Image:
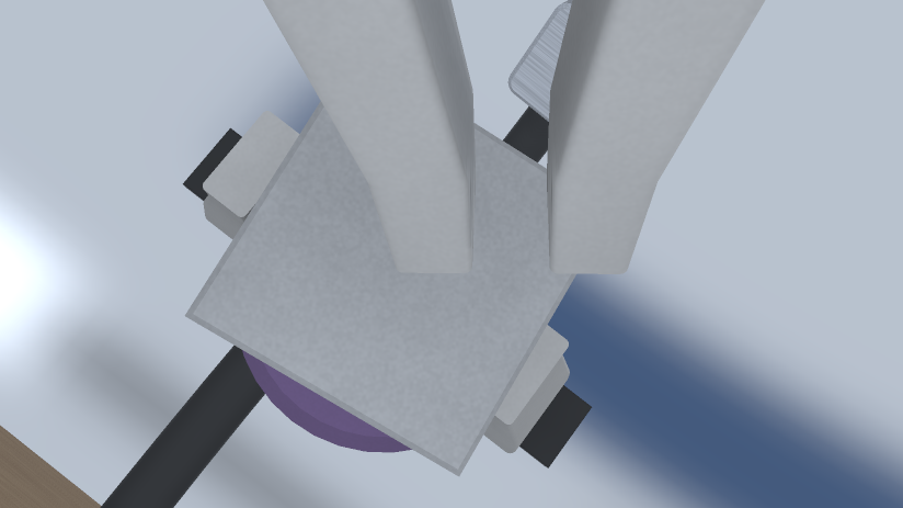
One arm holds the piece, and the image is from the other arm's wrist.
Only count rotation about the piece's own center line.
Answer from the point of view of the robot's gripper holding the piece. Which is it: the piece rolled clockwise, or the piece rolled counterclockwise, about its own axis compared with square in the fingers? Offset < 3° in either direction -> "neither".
Clockwise
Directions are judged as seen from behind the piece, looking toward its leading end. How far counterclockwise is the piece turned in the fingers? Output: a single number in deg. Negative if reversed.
-7
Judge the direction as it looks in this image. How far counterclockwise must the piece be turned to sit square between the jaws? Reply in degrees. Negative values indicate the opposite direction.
-7
